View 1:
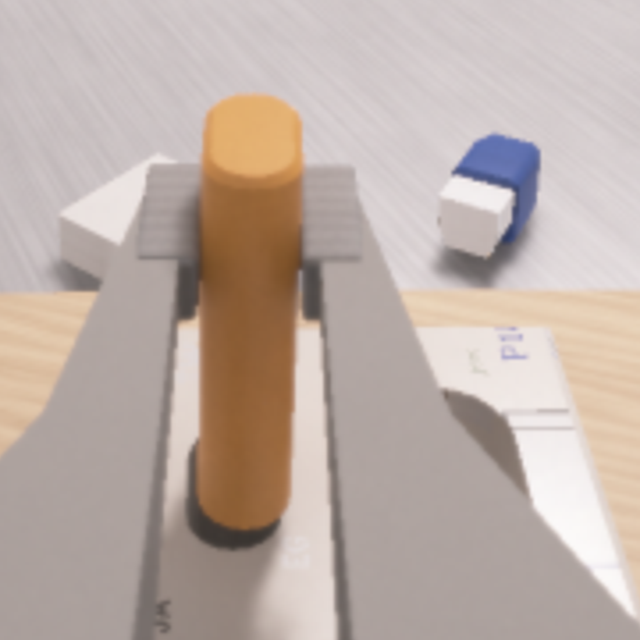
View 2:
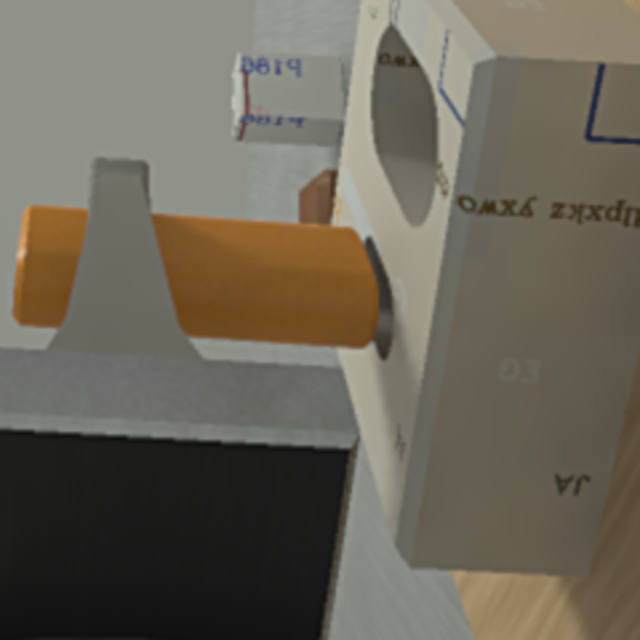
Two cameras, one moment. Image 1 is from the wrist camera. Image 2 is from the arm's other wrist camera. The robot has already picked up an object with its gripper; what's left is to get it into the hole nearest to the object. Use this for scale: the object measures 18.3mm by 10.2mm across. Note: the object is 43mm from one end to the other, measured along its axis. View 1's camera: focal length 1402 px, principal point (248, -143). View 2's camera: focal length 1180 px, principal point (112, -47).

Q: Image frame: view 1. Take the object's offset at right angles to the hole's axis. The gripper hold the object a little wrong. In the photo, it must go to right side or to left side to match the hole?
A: Left side
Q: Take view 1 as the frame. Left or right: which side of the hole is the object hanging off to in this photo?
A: right
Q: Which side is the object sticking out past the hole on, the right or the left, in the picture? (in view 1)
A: right
